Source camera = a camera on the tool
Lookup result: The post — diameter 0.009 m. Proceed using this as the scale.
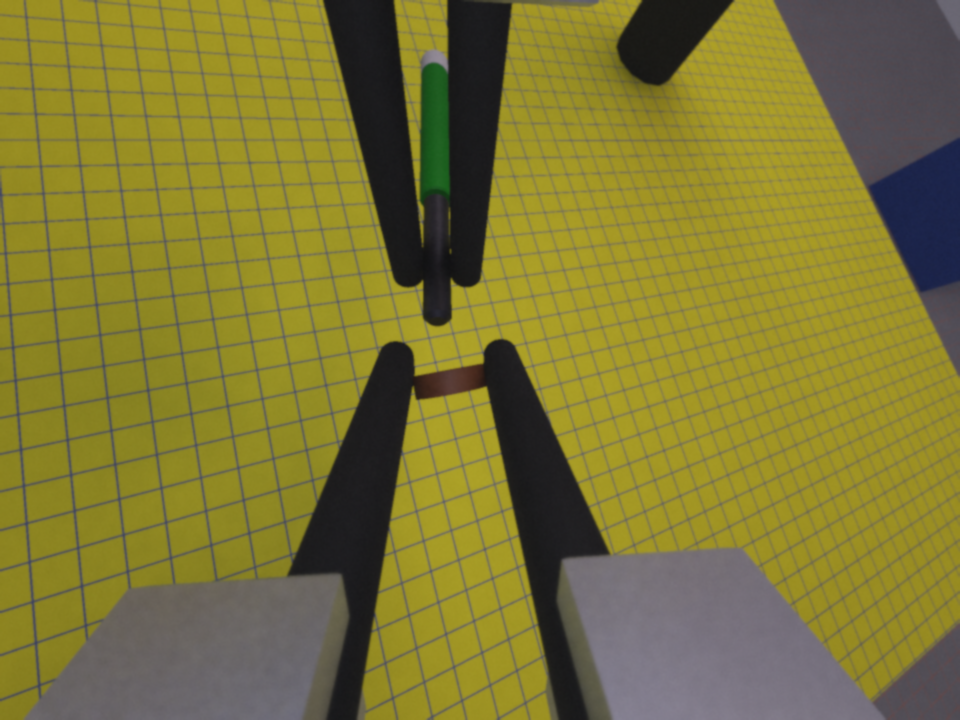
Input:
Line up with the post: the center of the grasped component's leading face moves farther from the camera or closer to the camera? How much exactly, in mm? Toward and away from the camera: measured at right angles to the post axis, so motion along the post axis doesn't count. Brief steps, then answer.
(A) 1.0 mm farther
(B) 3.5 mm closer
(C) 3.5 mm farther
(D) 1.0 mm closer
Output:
Leading end at [447, 369], post at [437, 321]
Gap along the axis ≈ 14.4 mm
Pushed straight on, it lands at [446, 327]
Its miss has a component of 5.6 px farther from the camera
Scale that way ≈ 1.6 px/mm
Offset = 5.6 / 1.6 = 3.5 mm
Answer: B

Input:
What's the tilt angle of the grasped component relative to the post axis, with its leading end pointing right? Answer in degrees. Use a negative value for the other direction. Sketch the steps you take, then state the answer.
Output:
Leading end at [447, 369]
10 mm back along its center line: [453, 402]
If it were straight, that would be at [448, 401]
The difference has a component of 5.6 px right
At about 3.42 px/mm, that's 5.6 / 3.42 = 1.6 mm
Its tail end leans asin(1.6 / 10) = 9° that way, so its leading end points left
Answer: -9

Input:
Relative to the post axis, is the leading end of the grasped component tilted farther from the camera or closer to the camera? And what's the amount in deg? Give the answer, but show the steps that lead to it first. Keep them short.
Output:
If it were straight, the grasped component would be seen about 67° from end-on
It's seen about 90° from end-on
Its tail end leans 90 - 67 = 23° farther from the camera, so its leading end points closer to the camera
Answer: closer, 23 degrees

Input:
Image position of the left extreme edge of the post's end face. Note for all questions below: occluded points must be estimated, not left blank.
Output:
[428, 321]

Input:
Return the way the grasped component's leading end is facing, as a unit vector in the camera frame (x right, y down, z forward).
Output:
[-0.18, -0.98, 0.01]

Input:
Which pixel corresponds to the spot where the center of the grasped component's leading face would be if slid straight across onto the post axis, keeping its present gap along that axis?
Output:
[438, 365]

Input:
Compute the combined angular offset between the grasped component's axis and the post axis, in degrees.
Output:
24 degrees
